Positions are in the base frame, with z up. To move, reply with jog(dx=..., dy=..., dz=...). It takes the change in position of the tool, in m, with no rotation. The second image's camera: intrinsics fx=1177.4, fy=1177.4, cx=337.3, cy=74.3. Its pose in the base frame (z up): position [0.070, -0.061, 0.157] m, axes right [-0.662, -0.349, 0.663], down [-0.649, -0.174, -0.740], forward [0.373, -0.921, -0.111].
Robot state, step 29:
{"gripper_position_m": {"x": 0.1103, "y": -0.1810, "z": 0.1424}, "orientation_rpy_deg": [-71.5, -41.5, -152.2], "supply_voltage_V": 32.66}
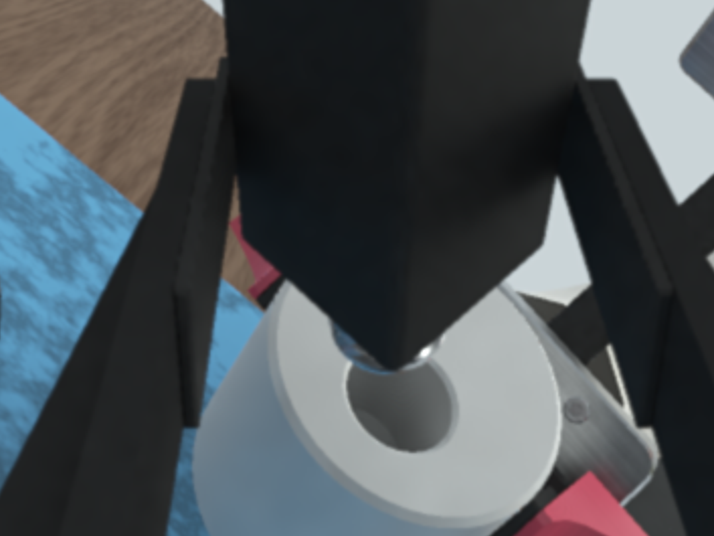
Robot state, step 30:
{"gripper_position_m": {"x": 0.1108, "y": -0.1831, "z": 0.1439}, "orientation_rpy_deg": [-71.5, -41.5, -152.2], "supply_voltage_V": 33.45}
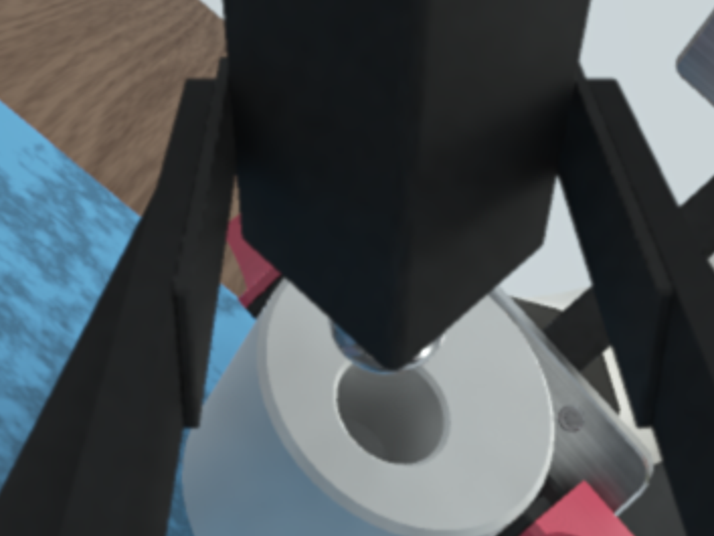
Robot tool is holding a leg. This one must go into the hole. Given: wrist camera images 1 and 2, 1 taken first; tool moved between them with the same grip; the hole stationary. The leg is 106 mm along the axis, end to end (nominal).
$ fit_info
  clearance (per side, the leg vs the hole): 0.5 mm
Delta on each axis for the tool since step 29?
{"x": 0.0005, "y": -0.0021, "z": 0.0015}
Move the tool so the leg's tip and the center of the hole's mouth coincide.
jog(dx=-0.0051, dy=-0.0167, dz=-0.0118)
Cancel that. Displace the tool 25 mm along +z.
jog(dx=0.0000, dy=0.0000, dz=0.0250)
